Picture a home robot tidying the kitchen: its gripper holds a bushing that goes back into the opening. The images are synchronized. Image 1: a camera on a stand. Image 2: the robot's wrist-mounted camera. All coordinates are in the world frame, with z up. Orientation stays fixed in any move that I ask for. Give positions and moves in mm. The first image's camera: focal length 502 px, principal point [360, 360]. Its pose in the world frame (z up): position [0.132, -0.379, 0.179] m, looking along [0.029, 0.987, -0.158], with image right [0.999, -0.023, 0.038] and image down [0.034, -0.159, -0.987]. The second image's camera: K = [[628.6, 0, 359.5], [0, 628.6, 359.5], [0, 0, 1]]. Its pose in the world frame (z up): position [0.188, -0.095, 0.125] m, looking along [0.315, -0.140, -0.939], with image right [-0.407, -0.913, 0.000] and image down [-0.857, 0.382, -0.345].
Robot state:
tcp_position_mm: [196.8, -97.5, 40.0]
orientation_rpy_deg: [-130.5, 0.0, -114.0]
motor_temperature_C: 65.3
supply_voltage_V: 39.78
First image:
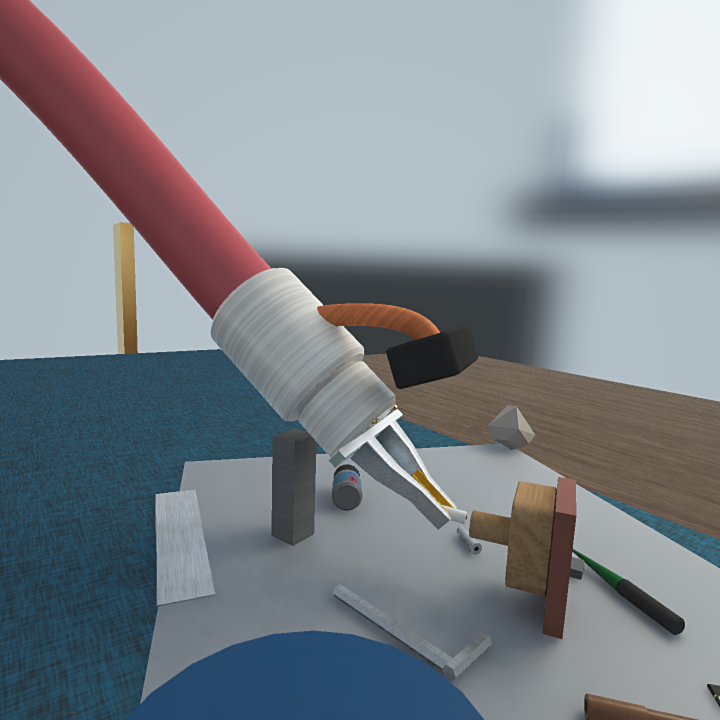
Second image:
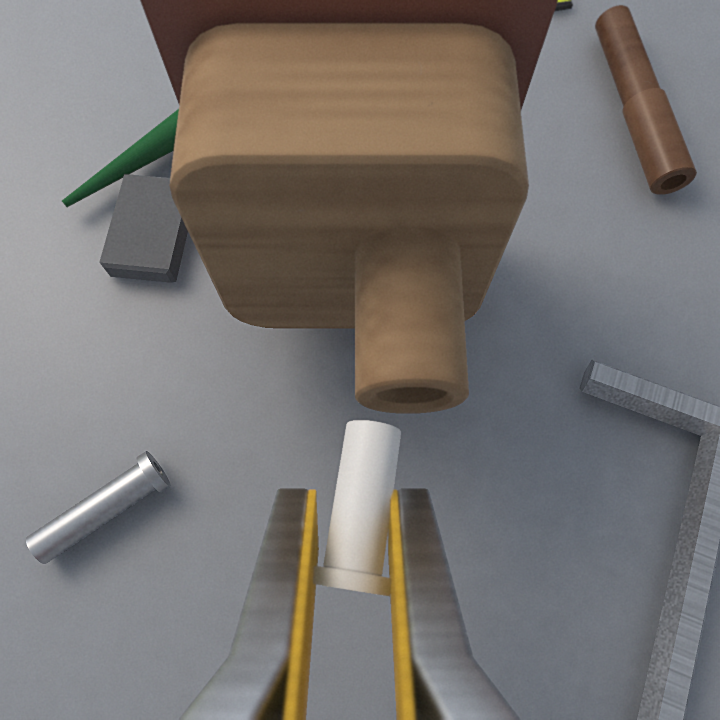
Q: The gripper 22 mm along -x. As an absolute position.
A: [174.8, -97.5, 40.0]
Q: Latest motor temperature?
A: 65.3 C
